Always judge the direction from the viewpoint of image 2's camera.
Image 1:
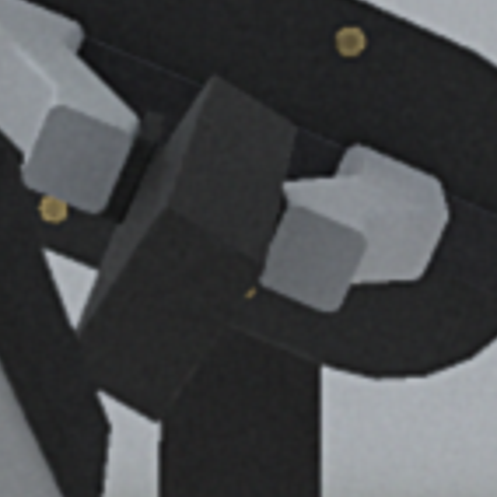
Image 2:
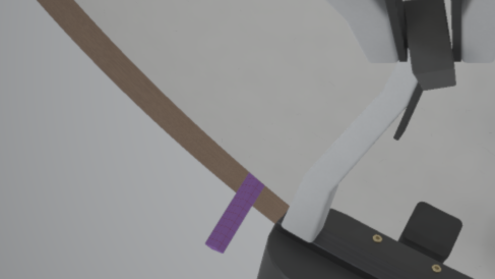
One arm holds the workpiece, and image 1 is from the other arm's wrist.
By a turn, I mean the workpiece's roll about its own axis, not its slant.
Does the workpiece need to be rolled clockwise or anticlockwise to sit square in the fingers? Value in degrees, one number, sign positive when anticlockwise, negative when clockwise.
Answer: -9
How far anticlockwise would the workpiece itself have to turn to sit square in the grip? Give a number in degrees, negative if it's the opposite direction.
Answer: -9
